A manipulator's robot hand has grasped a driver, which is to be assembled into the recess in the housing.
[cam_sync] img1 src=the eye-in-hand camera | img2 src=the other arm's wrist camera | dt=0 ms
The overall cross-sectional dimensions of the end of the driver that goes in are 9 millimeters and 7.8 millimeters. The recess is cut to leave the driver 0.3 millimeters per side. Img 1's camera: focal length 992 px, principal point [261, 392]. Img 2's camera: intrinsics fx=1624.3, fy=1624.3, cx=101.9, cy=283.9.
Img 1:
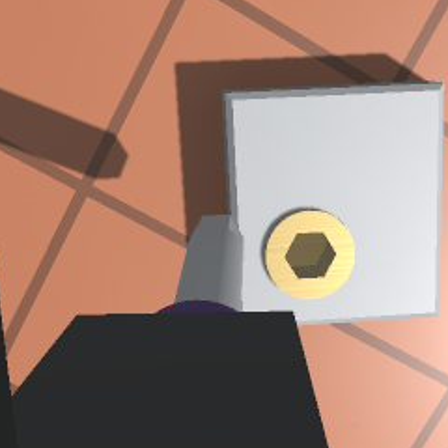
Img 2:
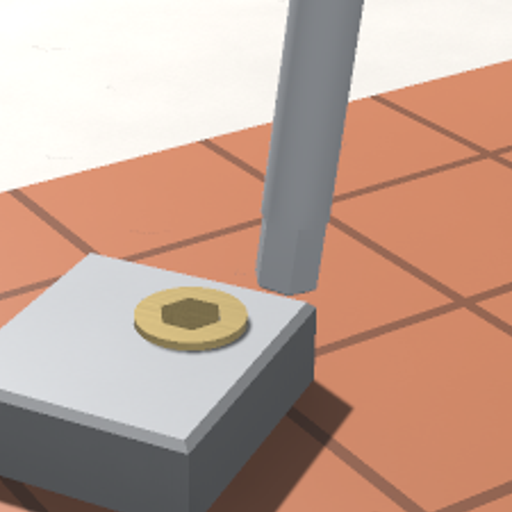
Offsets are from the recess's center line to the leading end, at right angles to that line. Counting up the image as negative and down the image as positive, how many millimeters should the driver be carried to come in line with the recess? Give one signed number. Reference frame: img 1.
+5.9 mm
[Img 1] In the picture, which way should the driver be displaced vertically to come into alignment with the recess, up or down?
Down
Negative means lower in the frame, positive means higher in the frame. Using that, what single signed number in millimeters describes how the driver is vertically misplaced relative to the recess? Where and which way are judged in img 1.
+5.9 mm
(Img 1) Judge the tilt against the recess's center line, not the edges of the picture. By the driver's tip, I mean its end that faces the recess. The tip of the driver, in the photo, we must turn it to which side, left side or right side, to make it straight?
left
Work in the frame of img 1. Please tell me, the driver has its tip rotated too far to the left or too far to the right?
Too far to the right.
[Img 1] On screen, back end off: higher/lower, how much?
Lower, 4°
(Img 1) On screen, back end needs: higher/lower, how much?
Higher, 4°
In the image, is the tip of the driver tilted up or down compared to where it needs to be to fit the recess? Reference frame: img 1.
up
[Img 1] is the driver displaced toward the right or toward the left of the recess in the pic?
toward the left
